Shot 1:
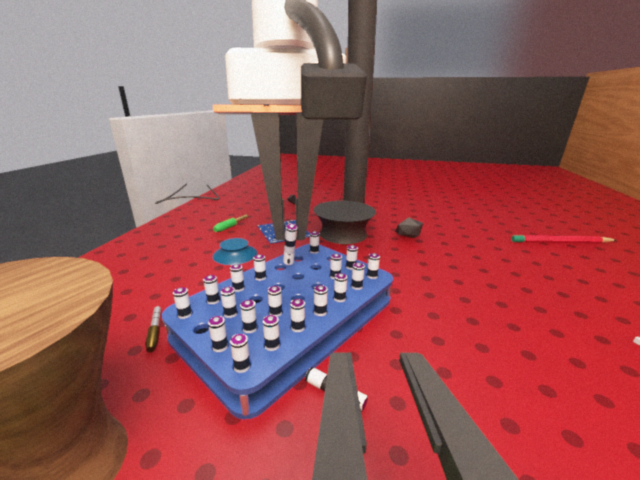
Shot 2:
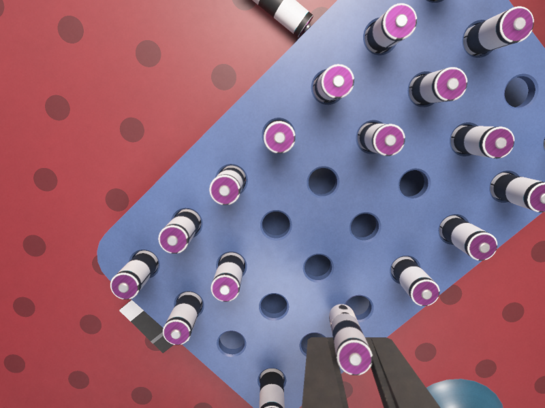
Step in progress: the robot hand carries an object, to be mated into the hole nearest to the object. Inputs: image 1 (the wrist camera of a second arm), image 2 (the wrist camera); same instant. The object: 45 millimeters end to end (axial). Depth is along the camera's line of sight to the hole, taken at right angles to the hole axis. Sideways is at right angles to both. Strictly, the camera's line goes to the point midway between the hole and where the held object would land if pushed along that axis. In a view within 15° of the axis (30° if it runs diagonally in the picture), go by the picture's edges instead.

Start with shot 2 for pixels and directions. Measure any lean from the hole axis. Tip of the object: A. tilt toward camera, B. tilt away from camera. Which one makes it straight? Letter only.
A
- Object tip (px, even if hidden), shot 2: x=341, y=316
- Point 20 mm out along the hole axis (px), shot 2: x=370, y=334
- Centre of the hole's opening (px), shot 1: x=280, y=267
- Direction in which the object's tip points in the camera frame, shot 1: [-0.11, 0.78, 0.62]
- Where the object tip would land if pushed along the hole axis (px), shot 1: x=288, y=266
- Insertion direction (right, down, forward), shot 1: [-0.01, 0.90, 0.43]
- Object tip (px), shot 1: x=288, y=261
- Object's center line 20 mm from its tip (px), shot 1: x=289, y=246
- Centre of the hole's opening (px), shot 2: x=358, y=308
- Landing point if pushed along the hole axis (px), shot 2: x=339, y=309
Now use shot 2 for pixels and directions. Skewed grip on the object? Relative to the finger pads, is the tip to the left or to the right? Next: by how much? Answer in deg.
5° right
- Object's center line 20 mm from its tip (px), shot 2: x=346, y=332
